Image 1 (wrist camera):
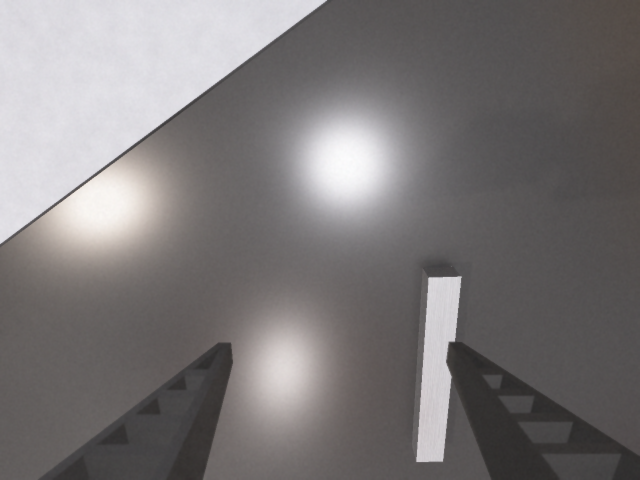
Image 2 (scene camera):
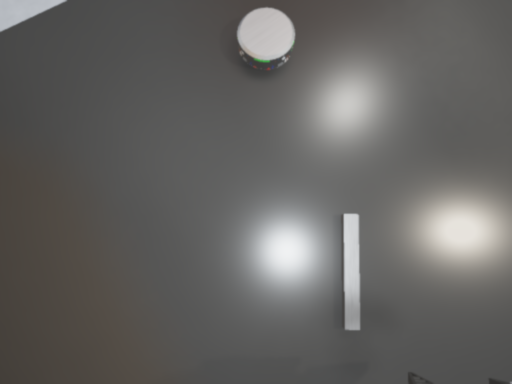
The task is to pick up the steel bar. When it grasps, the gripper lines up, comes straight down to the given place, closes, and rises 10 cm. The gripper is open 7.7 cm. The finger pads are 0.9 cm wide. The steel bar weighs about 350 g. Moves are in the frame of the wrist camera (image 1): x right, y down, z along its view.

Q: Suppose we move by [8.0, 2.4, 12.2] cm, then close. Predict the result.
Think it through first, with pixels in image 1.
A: Open fingertips: [391, 334] and [504, 334]
Their height above the table: 0.7 cm
Way in: clear.
The fingers overlap it by 0.8 cm from their tips.
Width at the pads: 1.9 cm
Once gripped, the pads press on it head-on.
Weight: about 350 g
Center of mass: [433, 371], 3.0 cm horizontally from the middle of where it's gripped
The pads can hold that.
Answer: It's held firmly, and lifts cleanly.
